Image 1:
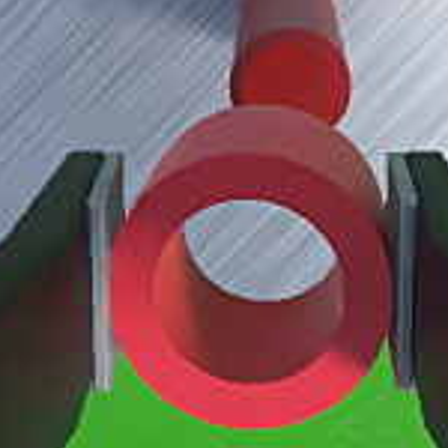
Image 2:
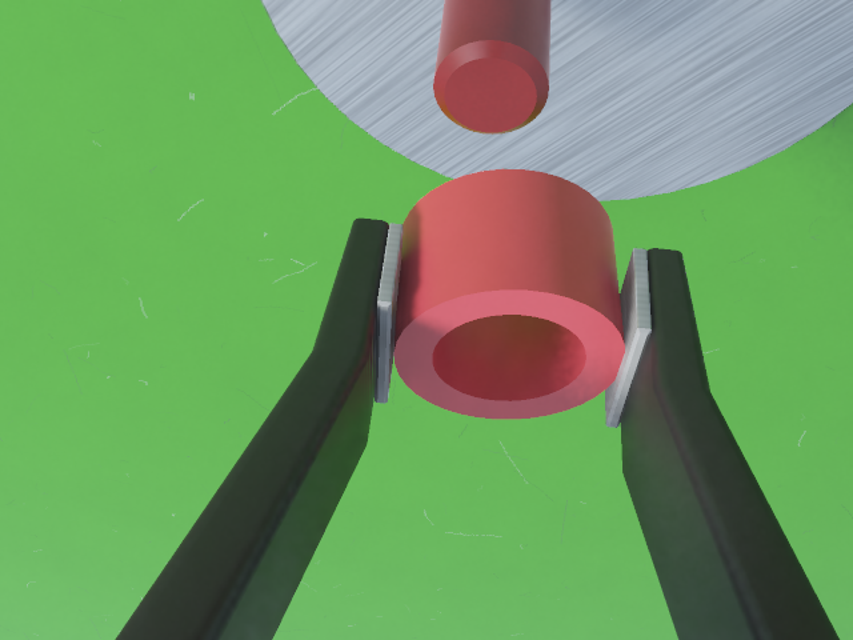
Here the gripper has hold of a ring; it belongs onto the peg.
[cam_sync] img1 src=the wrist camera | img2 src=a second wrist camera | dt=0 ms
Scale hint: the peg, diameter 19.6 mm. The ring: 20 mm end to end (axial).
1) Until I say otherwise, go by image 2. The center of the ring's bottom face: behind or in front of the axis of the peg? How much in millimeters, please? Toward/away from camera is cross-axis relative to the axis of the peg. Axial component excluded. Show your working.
Image 2: leading end at [506, 242], peg at [490, 96]
Image 1: leading end at [263, 222], peg at [290, 91]
Let g be the gap along the axis, d the offset away from image 2's camera, and s the offset to the right in image 2
s ≈ 4.0 mm
In image 2 it looks 20.0 mm out along the axis: 0.61 g + 0.79 d - 0.01 s = 20.0
In image 1 it looks 15.9 mm out along the axis: 0.3 g - 0.95 d + 0.01 s = 15.9
Solving: g = 38.7 mm, d = -4.5 mm
Answer: 4.5 mm in front
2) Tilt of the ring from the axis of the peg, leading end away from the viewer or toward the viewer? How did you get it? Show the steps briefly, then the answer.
Leading end at [506, 242]
20 mm back along its center line: [508, 358]
If it were straight, that would be at [499, 352]
The difference has a component of 6.7 px away from the viewer
At about 4.78 px/mm, that's 6.7 / 4.78 = 1.4 mm
Its tail end leans asin(1.4 / 20) = 4° that way, so its leading end points toward the viewer
Answer: toward
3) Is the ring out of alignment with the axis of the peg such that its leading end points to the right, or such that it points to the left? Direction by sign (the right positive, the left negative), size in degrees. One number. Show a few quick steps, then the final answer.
Leading end at [506, 242]
20 mm back along its center line: [508, 358]
If it were straight, that would be at [499, 352]
The difference has a component of 9.7 px to the right
At about 7.7 px/mm, that's 9.7 / 7.7 = 1.3 mm
Its tail end leans asin(1.3 / 20) = 4° that way, so its leading end points to the left
Answer: -4
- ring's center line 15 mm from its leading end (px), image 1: [253, 272]
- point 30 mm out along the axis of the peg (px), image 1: [293, 161]
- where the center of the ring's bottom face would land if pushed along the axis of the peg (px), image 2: [515, 76]
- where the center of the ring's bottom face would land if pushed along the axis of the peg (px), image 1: [266, 119]
